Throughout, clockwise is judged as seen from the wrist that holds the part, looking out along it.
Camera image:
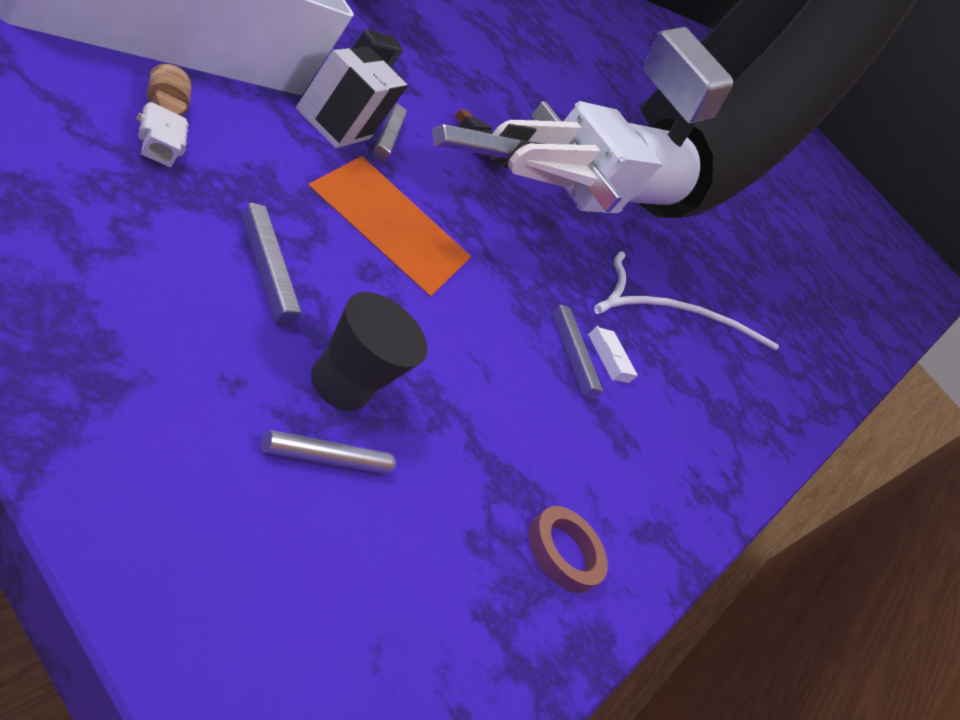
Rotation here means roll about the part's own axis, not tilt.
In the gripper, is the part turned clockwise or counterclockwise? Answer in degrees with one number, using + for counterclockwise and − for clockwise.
31.1

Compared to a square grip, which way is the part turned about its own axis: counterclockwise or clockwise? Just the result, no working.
counterclockwise
